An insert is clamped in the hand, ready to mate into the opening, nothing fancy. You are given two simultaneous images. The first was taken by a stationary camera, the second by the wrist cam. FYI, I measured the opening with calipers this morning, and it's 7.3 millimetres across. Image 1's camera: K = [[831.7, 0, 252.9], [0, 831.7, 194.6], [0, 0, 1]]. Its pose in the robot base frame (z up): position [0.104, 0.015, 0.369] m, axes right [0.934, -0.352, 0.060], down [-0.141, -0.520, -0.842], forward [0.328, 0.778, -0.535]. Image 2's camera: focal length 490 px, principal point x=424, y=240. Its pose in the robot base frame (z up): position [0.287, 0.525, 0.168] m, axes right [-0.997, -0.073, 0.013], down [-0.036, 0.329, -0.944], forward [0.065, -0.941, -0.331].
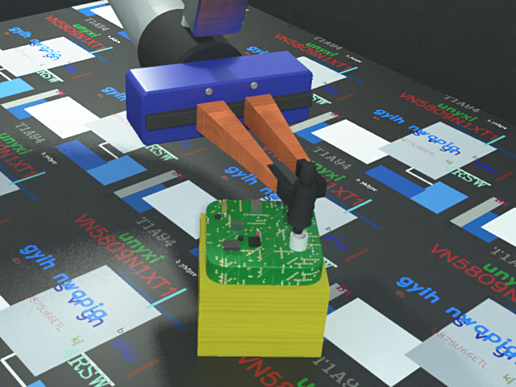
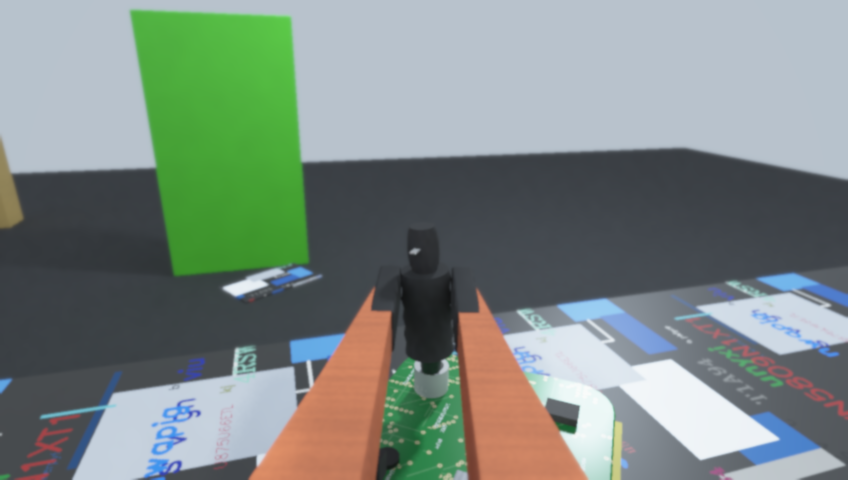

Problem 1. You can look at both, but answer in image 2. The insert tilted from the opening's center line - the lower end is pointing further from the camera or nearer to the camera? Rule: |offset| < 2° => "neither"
neither

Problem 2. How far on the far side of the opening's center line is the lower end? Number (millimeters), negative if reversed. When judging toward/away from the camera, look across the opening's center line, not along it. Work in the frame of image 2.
-3.0

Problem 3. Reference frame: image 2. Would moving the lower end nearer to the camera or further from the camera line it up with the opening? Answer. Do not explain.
Further

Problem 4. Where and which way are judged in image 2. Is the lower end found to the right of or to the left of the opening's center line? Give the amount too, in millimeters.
Left, 0.1 mm

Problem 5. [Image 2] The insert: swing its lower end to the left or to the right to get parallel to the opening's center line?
Left
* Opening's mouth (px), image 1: x=299, y=234
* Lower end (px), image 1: x=297, y=231
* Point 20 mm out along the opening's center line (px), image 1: x=302, y=207
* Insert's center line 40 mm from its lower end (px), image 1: x=307, y=175
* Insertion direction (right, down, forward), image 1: [-0.06, 0.84, 0.54]
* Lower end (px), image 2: x=431, y=369
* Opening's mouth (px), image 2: x=431, y=365
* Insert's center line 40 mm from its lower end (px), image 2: x=423, y=251
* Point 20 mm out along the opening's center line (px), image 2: x=432, y=309
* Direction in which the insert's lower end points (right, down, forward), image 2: [0.06, 0.94, 0.33]
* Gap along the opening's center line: 0.4 mm
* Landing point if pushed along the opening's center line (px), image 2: x=431, y=370
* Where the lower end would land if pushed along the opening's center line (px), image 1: x=297, y=232
